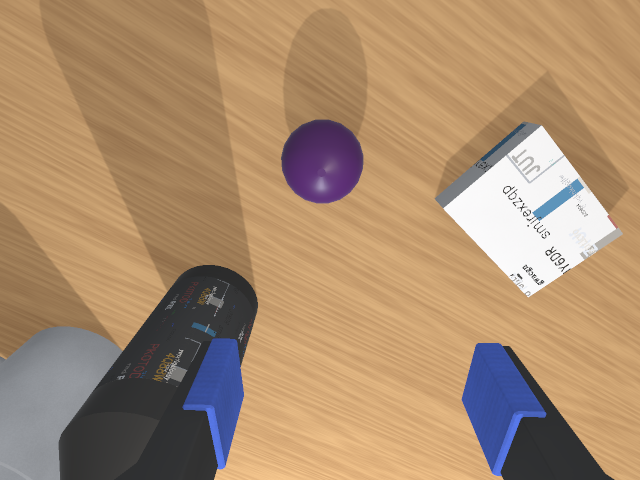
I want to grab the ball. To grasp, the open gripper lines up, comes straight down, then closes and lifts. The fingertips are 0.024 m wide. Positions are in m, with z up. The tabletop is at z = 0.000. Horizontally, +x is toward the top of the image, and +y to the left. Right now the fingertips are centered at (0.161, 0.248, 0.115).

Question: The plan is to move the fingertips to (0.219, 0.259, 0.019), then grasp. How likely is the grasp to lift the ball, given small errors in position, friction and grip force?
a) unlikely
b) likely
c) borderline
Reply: b

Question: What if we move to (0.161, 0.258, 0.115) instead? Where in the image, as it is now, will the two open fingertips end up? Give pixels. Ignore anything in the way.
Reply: (210, 368) and (436, 372)

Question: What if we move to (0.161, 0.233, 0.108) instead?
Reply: (286, 353) and (501, 356)

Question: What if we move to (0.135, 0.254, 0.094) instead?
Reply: (243, 375) and (422, 378)

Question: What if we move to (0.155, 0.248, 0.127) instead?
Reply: (234, 411) and (478, 416)

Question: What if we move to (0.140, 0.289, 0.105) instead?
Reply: (147, 386) and (342, 390)

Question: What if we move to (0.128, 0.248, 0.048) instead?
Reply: (274, 319) and (411, 321)

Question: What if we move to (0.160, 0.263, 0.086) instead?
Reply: (221, 316) and (404, 319)
